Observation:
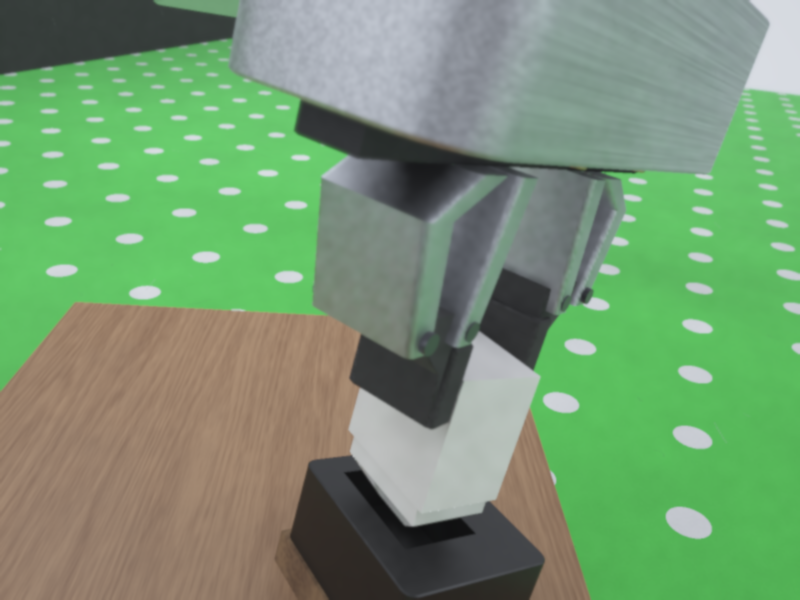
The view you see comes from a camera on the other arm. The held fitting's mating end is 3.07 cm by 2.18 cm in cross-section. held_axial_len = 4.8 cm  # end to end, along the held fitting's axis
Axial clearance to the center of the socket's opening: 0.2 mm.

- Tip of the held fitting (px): (405, 507)
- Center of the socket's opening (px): (408, 502)
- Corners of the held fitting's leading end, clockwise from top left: (379, 494), (406, 490), (432, 519), (404, 525)
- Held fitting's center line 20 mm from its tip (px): (426, 442)
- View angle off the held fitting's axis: 56.1°
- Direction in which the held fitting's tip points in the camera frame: [-0.26, 0.91, 0.33]
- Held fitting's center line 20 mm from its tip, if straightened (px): (426, 442)
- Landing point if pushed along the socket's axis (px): (405, 507)
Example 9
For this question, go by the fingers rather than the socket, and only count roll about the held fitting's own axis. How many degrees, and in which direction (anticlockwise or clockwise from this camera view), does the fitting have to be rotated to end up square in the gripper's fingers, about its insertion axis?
19.9°, anticlockwise
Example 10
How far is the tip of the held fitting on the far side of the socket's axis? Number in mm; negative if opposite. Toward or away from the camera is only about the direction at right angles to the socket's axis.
-3
